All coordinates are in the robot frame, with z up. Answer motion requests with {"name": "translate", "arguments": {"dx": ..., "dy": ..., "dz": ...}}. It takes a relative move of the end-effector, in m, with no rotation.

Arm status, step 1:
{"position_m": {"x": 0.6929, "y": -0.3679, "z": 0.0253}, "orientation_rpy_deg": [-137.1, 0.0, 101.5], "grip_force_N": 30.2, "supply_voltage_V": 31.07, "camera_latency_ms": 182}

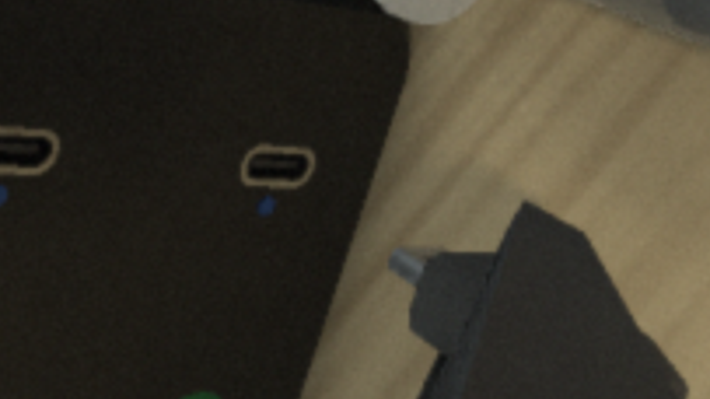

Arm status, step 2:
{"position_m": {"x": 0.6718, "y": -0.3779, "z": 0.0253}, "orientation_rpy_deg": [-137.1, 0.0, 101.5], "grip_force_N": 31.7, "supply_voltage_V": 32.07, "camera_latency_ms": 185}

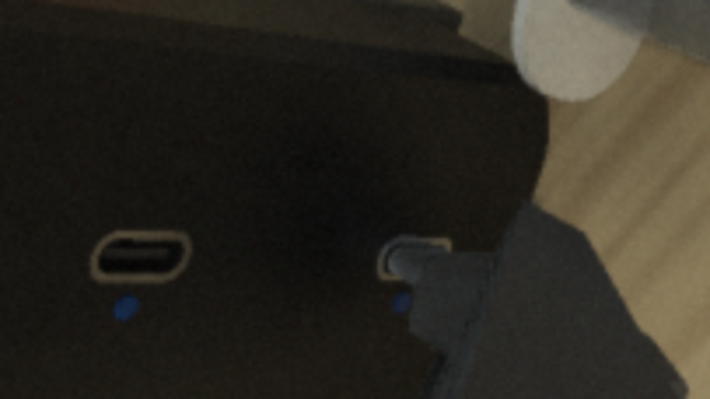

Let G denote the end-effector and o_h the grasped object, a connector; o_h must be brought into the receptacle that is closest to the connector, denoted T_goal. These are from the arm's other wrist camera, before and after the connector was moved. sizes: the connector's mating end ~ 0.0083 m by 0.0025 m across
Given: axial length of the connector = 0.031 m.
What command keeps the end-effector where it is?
{"name": "translate", "arguments": {"dx": 0.0000, "dy": 0.0000, "dz": 0.0000}}
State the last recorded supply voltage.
32.07 V
